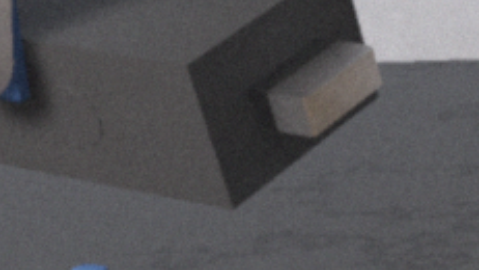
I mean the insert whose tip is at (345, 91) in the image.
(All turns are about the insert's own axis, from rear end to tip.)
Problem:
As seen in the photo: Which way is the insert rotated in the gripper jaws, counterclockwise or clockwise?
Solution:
Counterclockwise

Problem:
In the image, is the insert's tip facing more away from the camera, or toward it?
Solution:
Toward

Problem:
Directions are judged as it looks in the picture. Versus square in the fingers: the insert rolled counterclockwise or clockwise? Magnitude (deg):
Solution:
Counterclockwise, 15.7 degrees

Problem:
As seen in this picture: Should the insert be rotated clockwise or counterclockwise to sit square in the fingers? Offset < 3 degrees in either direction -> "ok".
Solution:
Clockwise
